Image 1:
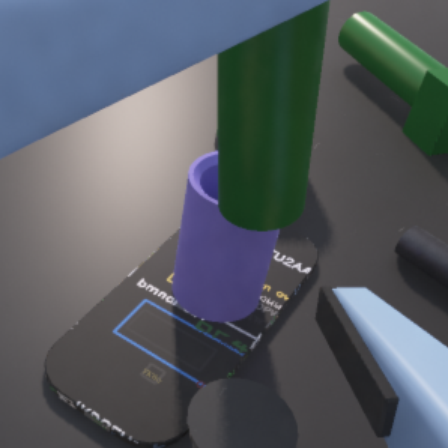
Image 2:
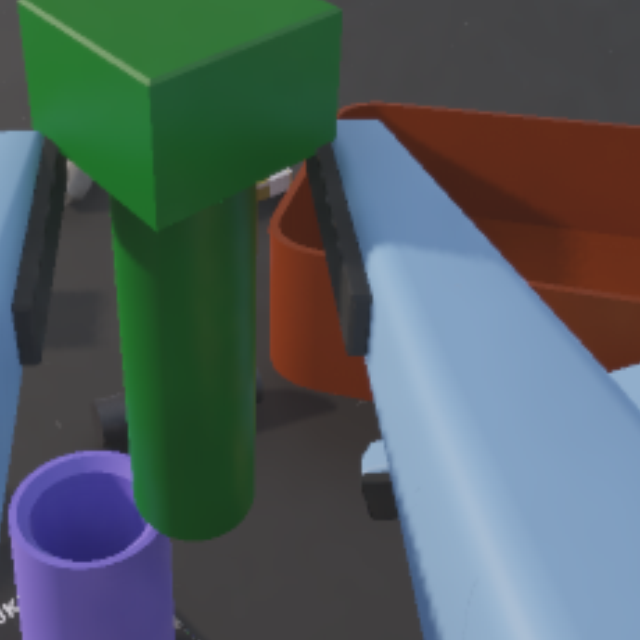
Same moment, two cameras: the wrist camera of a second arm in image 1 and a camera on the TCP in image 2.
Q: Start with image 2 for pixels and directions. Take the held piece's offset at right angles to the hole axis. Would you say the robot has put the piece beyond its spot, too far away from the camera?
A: No

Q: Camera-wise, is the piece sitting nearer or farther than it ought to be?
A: nearer

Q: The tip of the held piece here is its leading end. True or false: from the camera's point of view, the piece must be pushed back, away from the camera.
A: True

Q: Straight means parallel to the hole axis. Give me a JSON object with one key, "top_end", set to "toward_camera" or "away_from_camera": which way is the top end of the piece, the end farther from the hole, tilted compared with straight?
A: {"top_end": "toward_camera"}

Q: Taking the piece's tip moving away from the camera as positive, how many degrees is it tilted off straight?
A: 10°

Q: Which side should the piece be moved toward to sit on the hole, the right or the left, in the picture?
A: left

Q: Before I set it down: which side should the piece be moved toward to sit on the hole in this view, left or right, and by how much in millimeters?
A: Left, 17.7 millimeters

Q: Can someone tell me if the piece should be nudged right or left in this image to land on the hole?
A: It should be nudged left.
